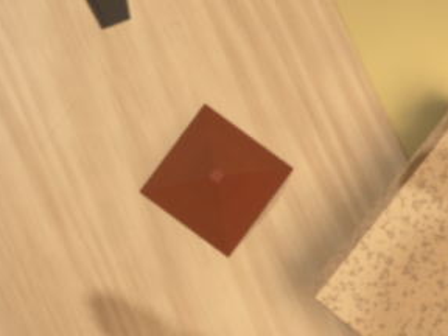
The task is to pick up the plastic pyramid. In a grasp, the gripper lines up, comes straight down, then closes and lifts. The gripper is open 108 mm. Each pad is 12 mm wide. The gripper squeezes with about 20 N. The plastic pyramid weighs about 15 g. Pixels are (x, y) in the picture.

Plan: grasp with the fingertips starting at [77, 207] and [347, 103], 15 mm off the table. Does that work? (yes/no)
no
